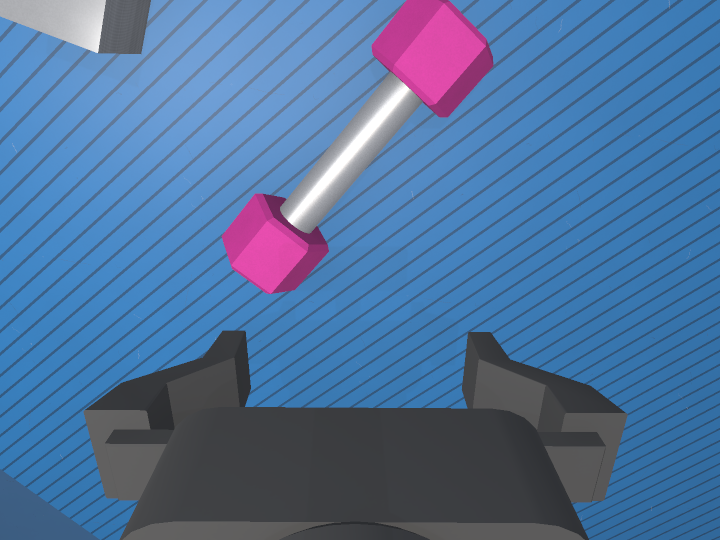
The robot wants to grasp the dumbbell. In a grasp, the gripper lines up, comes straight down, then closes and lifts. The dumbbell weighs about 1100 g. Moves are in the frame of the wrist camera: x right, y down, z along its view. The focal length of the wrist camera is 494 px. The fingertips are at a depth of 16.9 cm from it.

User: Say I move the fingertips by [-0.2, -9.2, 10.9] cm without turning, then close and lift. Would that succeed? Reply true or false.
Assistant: false

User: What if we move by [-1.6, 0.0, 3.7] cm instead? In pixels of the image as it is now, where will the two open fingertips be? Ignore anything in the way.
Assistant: [231, 344] and [408, 345]

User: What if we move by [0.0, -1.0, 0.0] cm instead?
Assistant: [248, 332] and [464, 333]

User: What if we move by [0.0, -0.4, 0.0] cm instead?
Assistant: [248, 348] and [464, 350]

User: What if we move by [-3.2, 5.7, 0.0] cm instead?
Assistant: [153, 527] and [370, 528]

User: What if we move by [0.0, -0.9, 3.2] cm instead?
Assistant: [266, 323] and [448, 324]

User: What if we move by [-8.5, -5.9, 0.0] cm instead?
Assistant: [0, 188] and [217, 190]

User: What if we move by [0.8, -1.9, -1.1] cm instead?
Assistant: [264, 307] and [496, 308]
